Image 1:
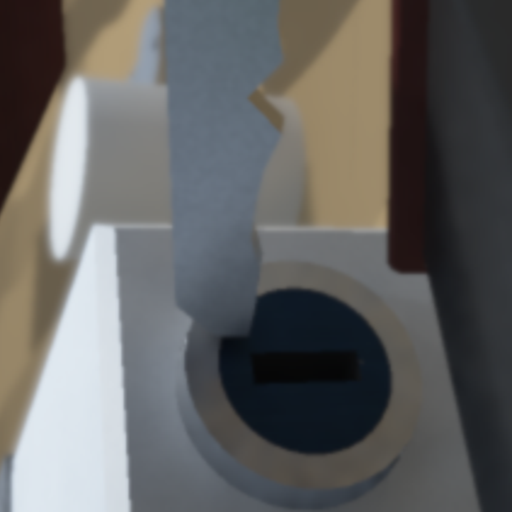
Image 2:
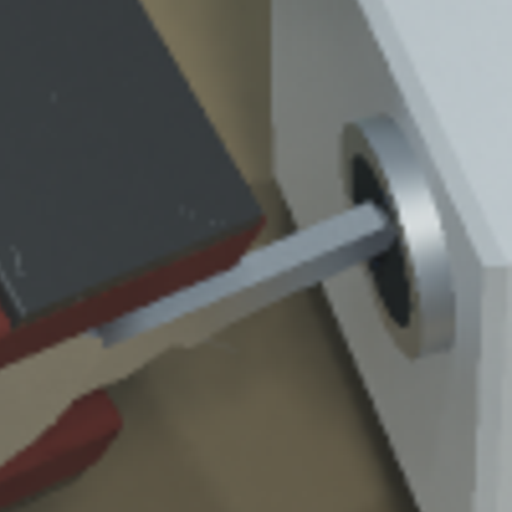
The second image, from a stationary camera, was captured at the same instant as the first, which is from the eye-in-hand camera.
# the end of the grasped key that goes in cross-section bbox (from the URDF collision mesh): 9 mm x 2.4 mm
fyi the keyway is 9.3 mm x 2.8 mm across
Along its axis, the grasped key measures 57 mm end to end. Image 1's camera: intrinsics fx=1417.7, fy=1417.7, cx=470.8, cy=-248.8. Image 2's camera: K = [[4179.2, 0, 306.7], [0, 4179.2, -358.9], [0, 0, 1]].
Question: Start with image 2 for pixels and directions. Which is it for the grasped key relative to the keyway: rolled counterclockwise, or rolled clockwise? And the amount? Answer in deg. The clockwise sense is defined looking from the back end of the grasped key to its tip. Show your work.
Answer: Across its tip, its midline runs from [377, 217] to [392, 241]
Matched to the keyway, that would run from [376, 219] to [394, 238]
So it's rolled about 15° clockwise
Answer: clockwise, 15°
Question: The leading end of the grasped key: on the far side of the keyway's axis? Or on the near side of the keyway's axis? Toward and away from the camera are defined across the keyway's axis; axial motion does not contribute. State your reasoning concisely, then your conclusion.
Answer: Image 2: tip at [384, 229], keyway at [380, 241]
Image 1: tip at [233, 325], keyway at [306, 367]
Let g be the gap along the axis, d the offset away from image 2's camera, and s the offset downward in image 2
s ≈ -0.8 mm
In image 2 it looks -0.6 mm out along the axis: 0.98 g + 0.21 d = -0.6
In image 1 it looks -6.9 mm across the axis (right is positive): 1.0 d + 0.05 s = -6.9
Solving: g = 0.9 mm, d = -6.9 mm
Answer: near side
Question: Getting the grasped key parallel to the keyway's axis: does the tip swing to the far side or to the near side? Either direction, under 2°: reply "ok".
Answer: near side
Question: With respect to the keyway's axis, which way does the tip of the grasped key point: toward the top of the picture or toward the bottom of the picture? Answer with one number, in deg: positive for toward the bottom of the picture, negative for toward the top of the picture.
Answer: -6
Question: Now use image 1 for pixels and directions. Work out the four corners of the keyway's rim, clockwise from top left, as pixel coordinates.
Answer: [249, 353], [356, 350], [362, 381], [254, 384]
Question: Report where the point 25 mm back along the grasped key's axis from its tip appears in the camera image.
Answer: [227, 60]
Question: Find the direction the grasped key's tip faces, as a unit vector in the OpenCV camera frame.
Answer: [-0.03, 0.95, 0.32]
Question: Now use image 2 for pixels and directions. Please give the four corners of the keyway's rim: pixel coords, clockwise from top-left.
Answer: [375, 193], [386, 218], [385, 287], [374, 262]
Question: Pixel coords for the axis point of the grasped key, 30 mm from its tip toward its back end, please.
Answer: [92, 357]
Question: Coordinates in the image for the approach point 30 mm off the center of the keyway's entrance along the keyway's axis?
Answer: [36, 337]
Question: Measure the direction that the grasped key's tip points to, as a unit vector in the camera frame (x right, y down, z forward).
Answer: [0.77, -0.25, 0.59]
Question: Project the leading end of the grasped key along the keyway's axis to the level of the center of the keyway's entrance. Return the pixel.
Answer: [394, 226]
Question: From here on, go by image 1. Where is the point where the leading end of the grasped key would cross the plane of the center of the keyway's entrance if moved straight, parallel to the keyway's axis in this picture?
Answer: [230, 331]
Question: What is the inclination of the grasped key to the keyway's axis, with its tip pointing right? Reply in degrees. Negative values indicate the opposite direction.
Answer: 21
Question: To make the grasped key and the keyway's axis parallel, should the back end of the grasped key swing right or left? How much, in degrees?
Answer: right, 21°
